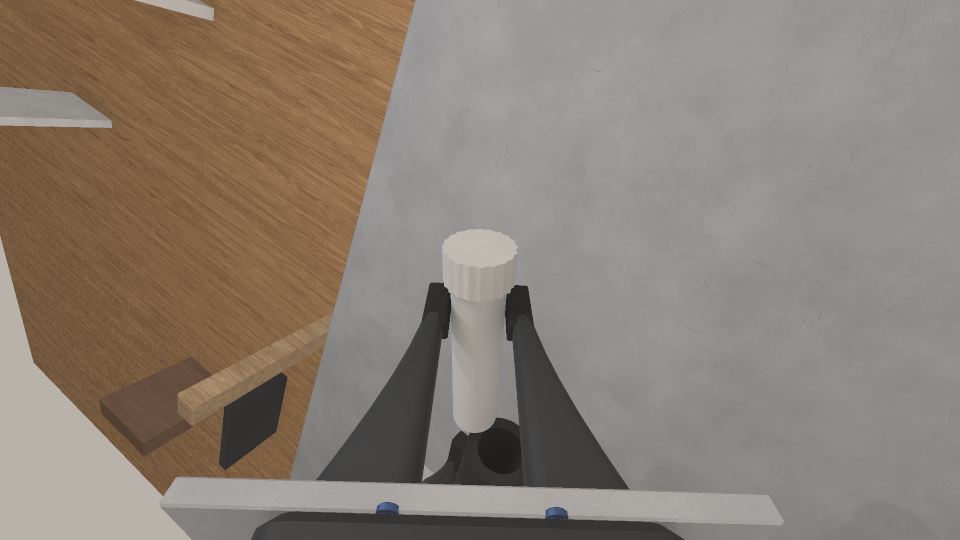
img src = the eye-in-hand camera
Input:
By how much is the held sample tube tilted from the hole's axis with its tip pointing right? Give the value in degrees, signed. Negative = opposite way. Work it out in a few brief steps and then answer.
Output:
Tip at (474, 414)
50 mm back along its center line: (477, 342)
If it were straight, that would be at (494, 345)
The difference has a component of 17.0 px left
At about 2.37 px/mm, that's 17.0 / 2.37 = 7.2 mm
Its tail end leans asin(7.2 / 50) = 8° that way, so its tip points right
=> 8
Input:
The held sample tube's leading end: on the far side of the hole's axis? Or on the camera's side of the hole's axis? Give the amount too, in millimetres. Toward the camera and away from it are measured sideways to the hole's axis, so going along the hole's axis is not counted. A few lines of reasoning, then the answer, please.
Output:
Tip at (474, 414), hole at (501, 449)
Gap along the axis ≈ 9.9 mm
Pushed straight in, it lands at (471, 425)
Its miss has a component of 11.4 px away from the camera
Scale that way ≈ 1.82 px/mm
Offset = 11.4 / 1.82 = 6.3 mm
=> far side, 6.3 mm
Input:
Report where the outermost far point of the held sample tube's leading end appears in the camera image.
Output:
(480, 398)
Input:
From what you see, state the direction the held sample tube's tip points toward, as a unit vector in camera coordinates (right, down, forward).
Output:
[-0.03, 0.83, 0.56]
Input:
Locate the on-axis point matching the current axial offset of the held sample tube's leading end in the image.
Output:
(505, 438)
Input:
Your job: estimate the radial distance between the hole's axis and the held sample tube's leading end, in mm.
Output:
18.7 mm
